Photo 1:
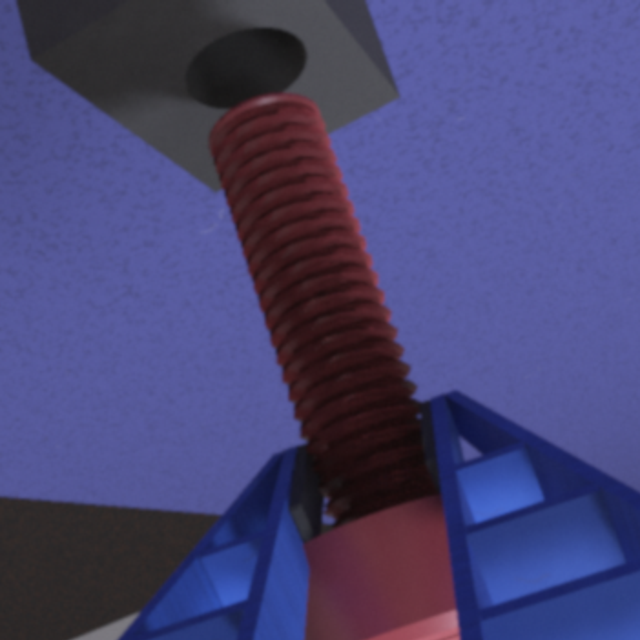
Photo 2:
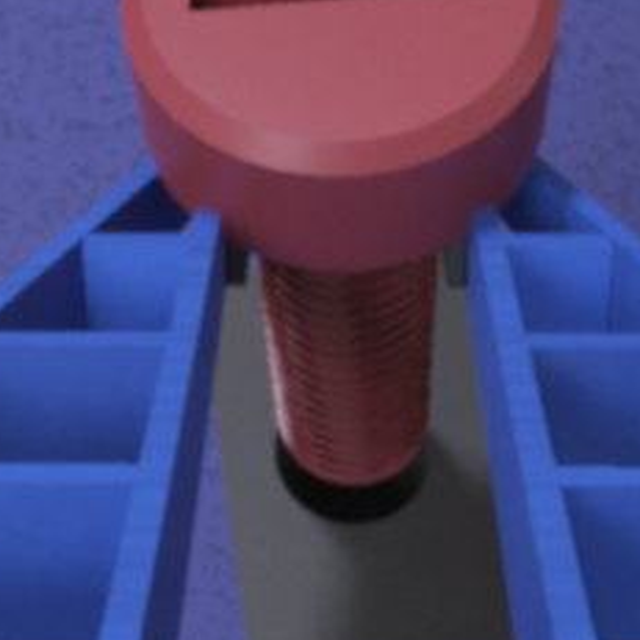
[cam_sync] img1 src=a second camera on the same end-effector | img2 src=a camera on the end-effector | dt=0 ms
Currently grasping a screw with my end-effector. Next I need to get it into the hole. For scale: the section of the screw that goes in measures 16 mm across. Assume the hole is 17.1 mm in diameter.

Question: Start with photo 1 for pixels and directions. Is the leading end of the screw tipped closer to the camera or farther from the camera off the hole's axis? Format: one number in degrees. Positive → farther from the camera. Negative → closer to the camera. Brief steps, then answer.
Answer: Leading end at [263, 126]
50 mm back along its center line: [379, 474]
If it were straight, that would be at [372, 475]
The difference has a component of 1.7 px farther from the camera
At about 1.94 px/mm, that's 1.7 / 1.94 = 0.9 mm
Its tail end leans asin(0.9 / 50) = 1° that way, so its leading end points closer to the camera
Final answer: -1
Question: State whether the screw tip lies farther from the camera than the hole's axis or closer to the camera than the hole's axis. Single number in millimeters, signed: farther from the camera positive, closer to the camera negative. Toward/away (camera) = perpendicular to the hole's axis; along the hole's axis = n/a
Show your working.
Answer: Photo 1: leading end at [263, 126], hole at [246, 70]
Photo 2: leading end at [353, 415], hole at [352, 448]
Let g be the gap along the axis, d the offset away from photo 1's camera, and s the offset to the right in photo 1
s ≈ -0.1 mm
In photo 1 it looks 7.4 mm out along the axis: 0.82 g + 0.57 d = 7.4
In photo 2 it looks 3.4 mm out along the axis: 0.38 g + 0.92 d + 0.13 s = 3.4
Solving: g = 9.0 mm, d = 0.0 mm
Final answer: 0.0
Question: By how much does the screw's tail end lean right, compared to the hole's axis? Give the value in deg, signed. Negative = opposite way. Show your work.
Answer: Leading end at [263, 126]
50 mm back along its center line: [379, 474]
If it were straight, that would be at [372, 475]
The difference has a component of 6.6 px right
At about 8.29 px/mm, that's 6.6 / 8.29 = 0.8 mm
Its tail end leans asin(0.8 / 50) = 1° that way, so its leading end points left
Final answer: 1
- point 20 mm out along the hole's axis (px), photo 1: [286, 196]
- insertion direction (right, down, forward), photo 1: [-0.28, -0.92, 0.28]
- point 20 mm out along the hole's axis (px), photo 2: [352, 369]
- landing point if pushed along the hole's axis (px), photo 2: [353, 449]
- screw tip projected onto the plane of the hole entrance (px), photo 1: [245, 70]
